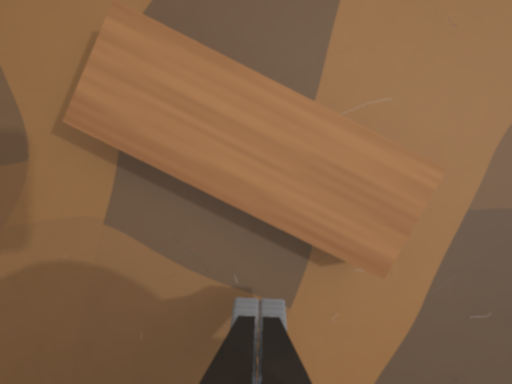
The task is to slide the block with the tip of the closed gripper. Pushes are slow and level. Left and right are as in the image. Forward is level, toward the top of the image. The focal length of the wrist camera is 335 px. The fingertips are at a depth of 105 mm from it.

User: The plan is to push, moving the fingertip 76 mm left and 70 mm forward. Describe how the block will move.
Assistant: It slides along with almost no turn.

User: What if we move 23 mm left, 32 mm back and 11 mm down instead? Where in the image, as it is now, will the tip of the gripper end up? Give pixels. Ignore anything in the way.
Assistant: (194, 377)
